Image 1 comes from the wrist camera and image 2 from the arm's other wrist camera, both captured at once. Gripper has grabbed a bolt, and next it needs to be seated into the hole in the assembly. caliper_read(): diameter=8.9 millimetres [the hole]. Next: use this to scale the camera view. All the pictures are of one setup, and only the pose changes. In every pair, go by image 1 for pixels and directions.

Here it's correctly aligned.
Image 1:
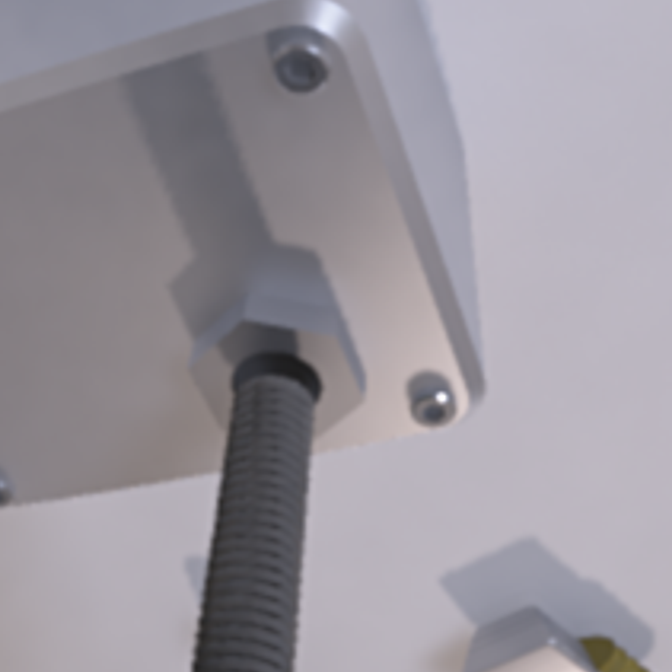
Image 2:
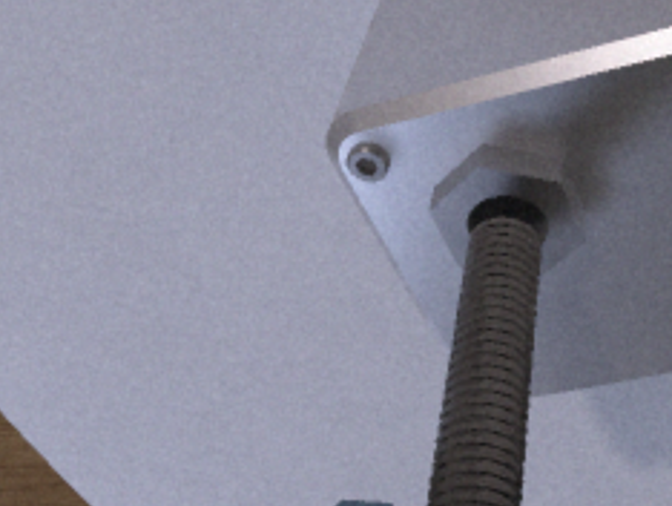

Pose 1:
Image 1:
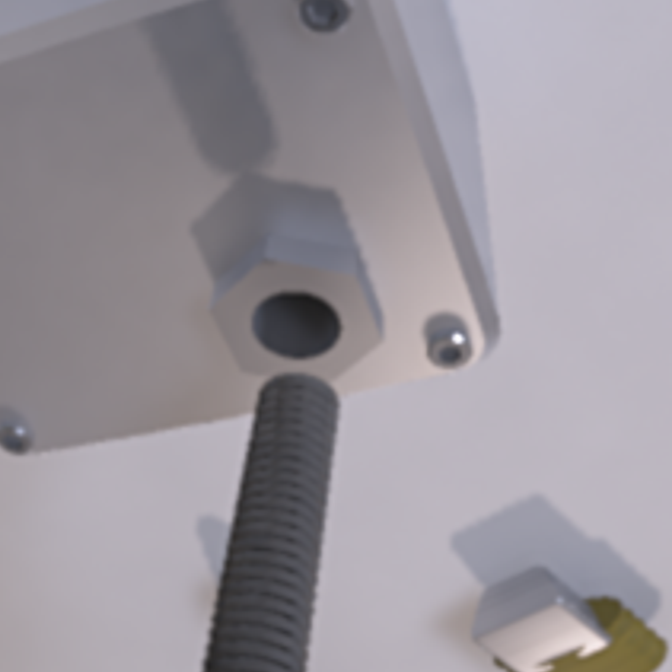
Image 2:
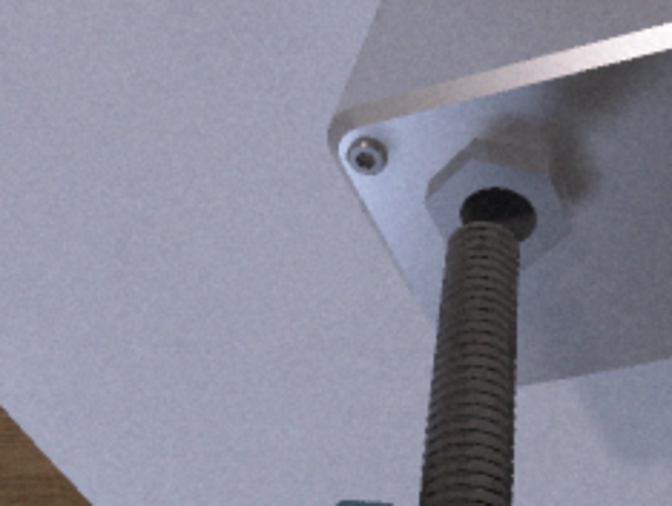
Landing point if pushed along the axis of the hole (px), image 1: (304, 345)
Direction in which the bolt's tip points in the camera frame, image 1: [0.06, -0.53, 0.84]
